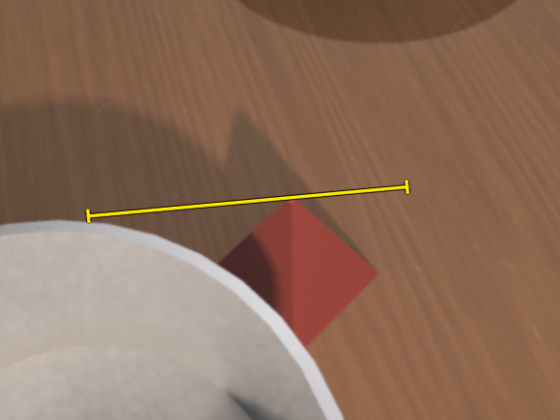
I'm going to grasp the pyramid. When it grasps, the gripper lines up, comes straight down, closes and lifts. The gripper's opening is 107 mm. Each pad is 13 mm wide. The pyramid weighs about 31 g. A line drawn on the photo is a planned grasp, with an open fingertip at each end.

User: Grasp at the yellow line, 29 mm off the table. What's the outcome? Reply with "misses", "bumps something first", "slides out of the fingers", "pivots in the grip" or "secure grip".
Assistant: slides out of the fingers
